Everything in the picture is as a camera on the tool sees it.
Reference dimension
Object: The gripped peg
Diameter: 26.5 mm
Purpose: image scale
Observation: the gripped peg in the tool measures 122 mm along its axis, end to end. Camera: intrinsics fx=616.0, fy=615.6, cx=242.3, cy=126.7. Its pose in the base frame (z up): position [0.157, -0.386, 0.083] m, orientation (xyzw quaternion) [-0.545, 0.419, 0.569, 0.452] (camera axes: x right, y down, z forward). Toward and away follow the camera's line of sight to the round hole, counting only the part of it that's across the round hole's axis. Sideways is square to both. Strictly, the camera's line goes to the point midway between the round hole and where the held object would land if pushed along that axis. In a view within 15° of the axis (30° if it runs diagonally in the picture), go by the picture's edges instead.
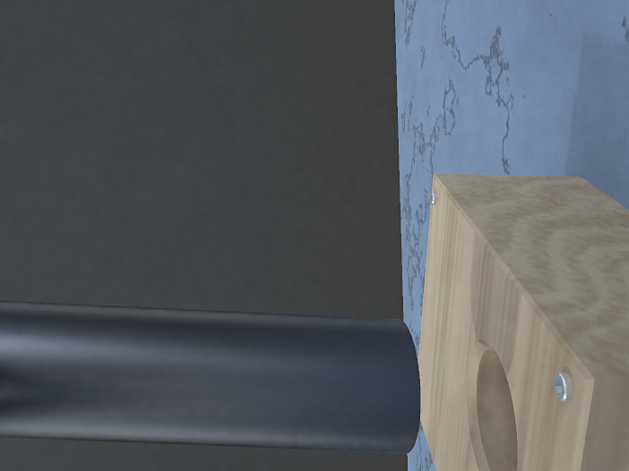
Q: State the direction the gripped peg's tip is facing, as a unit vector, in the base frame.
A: [-0.06, 0.07, -1.00]
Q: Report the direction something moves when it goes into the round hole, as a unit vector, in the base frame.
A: [0.00, 0.00, -1.00]
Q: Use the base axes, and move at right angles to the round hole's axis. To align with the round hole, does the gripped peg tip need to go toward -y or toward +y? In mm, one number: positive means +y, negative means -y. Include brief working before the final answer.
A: Move toward the bottom of the picture ≈ 5.9 mm, along [-0.79, -0.61, 0.00]
Move further from the camera ≈ 0.5 mm, along [-0.61, 0.79, 0.00]
y: 5.9 × -0.61 + 0.5 × 0.79 = -3.2 mm
So: -3.2
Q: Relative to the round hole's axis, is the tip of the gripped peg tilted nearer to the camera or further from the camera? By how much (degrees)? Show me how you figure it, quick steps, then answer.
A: If it were straight, the gripped peg would be seen about 79° from end-on
It's seen about 74° from end-on
Its rear end leans 79 - 74 = 5° nearer to the camera, so its tip points further from the camera
So: further, 5°
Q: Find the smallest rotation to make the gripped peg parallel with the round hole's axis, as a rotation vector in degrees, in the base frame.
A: [-4, -3, 0]
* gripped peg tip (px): (400, 383)
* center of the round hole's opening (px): (488, 417)
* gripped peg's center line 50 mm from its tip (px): (166, 373)
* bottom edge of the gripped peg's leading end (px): (404, 453)
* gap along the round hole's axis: 17.9 mm
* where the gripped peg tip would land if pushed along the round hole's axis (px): (486, 387)
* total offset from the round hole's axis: 5.9 mm
